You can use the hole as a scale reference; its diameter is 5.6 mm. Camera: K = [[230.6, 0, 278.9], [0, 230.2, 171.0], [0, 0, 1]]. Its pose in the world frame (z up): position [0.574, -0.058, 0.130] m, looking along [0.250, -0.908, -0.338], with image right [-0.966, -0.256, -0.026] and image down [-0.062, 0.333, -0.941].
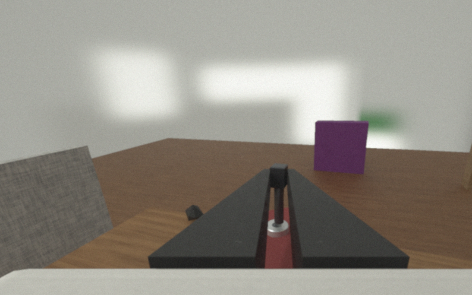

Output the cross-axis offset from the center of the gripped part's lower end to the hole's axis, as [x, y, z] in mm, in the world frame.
[1.2, 0.0, 0.0]

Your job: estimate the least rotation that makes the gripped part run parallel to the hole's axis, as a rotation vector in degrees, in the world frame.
[-2, 1, 0]

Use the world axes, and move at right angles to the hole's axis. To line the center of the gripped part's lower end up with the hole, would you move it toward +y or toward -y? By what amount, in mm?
0.0 mm

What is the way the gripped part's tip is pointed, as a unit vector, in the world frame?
[0.02, 0.04, -1.00]

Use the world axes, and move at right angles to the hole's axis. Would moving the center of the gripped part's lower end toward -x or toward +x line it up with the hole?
+x
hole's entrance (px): [276, 224]
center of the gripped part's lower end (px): [278, 221]
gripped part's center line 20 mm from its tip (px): [279, 188]
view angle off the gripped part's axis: 60°
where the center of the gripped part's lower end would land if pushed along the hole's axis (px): [279, 225]
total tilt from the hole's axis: 3°
